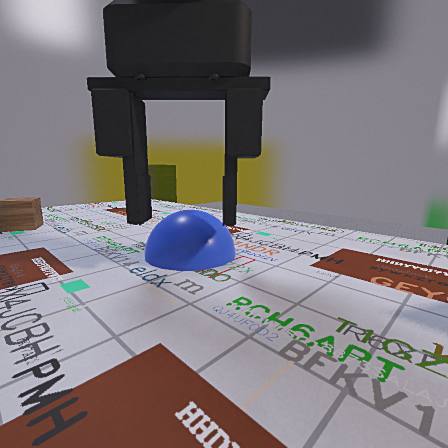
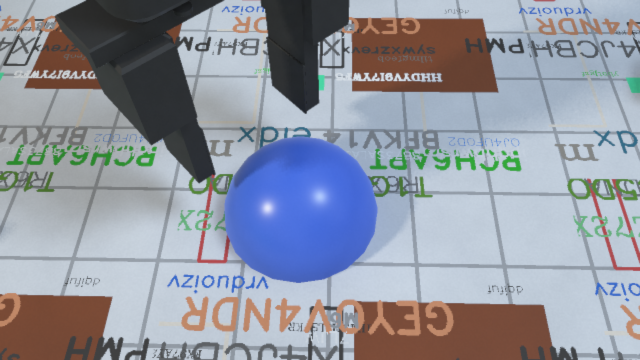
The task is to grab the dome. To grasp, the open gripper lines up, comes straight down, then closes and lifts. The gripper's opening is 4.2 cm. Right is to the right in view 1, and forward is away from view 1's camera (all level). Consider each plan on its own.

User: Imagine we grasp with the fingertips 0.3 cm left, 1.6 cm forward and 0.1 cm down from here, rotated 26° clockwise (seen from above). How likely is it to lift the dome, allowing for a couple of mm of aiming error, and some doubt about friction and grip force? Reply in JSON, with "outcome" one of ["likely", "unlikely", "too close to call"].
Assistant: {"outcome": "unlikely"}

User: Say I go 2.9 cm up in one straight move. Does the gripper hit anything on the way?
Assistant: No

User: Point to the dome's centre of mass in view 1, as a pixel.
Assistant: [190, 238]

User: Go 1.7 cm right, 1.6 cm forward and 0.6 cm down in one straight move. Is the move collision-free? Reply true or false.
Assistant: false
